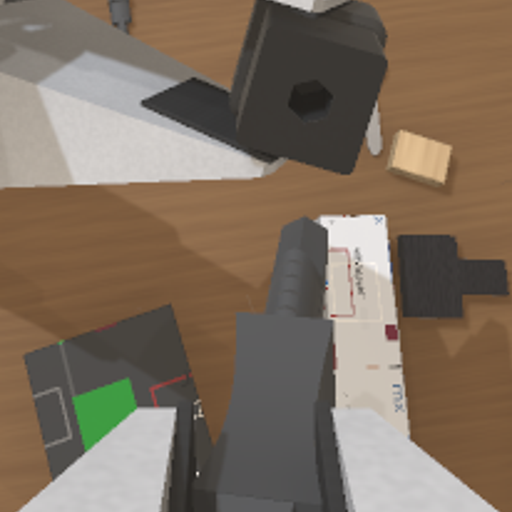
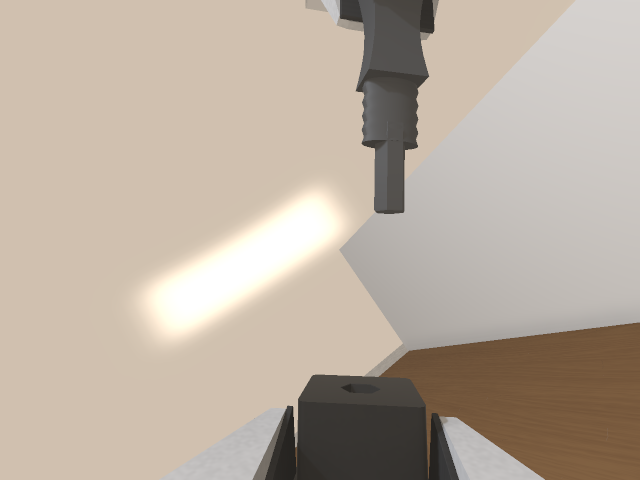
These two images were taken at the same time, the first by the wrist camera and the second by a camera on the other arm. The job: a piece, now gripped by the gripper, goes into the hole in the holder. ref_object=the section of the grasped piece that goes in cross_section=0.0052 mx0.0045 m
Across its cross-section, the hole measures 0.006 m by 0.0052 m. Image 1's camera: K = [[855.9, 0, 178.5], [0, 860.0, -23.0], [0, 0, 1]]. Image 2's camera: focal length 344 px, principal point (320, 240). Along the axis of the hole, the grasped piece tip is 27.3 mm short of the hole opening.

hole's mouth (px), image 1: (310, 101)
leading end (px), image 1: (305, 239)
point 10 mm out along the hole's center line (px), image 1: (313, 130)
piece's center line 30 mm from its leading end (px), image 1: (273, 461)
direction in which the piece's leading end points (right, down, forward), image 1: [0.21, -0.19, 0.96]
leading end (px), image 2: (389, 212)
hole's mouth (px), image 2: (360, 388)
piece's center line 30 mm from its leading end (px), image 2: (391, 33)
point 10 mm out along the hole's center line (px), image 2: (360, 320)
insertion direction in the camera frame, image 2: [-0.01, 0.99, -0.16]
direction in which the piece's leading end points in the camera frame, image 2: [-0.02, 1.00, -0.06]
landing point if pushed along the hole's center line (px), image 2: (392, 390)
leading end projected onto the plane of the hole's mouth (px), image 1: (298, 134)

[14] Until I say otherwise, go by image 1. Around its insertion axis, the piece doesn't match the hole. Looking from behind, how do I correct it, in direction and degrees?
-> Clockwise by 17°

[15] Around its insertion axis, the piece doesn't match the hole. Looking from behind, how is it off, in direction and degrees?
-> Counter-clockwise by 17°

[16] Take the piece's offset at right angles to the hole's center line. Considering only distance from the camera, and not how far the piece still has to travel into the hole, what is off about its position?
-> It is too far from the camera

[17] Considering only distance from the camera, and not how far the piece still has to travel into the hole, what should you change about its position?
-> Move it closer to the camera

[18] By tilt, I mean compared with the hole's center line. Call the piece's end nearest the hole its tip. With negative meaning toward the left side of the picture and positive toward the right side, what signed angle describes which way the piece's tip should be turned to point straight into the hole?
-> -6°

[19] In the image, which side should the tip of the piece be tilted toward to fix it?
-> Left

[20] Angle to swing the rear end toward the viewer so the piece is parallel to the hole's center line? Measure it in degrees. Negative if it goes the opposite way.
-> -1

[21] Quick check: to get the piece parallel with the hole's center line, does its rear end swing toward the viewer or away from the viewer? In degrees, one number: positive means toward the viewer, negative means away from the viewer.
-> -1
